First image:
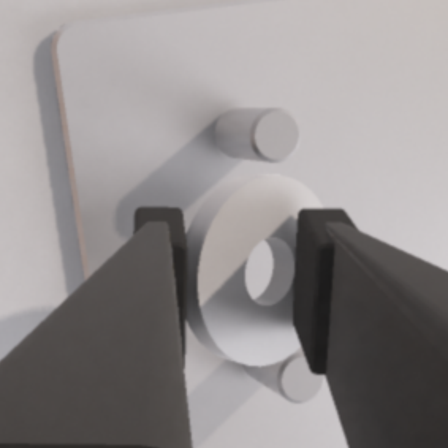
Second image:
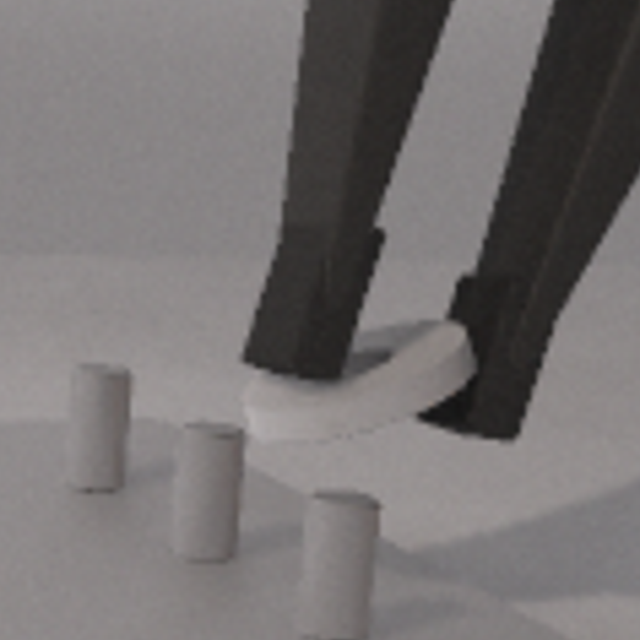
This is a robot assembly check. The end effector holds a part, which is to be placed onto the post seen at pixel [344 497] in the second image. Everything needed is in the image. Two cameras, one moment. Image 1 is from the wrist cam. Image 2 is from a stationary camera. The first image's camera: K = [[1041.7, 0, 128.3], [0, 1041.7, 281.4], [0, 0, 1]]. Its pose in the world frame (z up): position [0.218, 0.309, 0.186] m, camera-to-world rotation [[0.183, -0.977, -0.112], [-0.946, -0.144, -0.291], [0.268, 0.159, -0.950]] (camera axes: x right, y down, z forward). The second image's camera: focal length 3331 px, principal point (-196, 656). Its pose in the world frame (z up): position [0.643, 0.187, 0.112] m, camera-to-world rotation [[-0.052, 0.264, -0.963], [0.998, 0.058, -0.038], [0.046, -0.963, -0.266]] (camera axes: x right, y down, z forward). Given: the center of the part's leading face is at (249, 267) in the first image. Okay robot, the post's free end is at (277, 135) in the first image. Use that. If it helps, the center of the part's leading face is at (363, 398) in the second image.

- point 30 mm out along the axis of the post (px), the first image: (362, 140)
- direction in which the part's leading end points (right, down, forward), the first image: [-0.61, -0.13, 0.78]
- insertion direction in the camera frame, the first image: [-0.27, -0.16, 0.95]
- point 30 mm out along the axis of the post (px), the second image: (365, 261)
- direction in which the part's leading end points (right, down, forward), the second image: [0.33, 0.90, 0.30]
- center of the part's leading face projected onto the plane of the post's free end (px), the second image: (357, 462)
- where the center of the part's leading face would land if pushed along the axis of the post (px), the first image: (229, 260)
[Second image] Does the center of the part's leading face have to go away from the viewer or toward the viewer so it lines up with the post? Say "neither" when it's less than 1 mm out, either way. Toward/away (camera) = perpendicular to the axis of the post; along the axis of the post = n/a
toward
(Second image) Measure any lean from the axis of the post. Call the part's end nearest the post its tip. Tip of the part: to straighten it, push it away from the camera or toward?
Toward
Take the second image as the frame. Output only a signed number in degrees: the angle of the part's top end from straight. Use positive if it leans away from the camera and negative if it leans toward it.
-7
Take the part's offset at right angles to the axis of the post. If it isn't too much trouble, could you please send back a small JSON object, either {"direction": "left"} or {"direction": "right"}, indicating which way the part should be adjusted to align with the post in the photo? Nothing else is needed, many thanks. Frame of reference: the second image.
{"direction": "left"}
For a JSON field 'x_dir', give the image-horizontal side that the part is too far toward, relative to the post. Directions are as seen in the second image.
right
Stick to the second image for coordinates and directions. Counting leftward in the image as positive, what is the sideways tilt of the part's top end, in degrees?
21°
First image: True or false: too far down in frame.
True
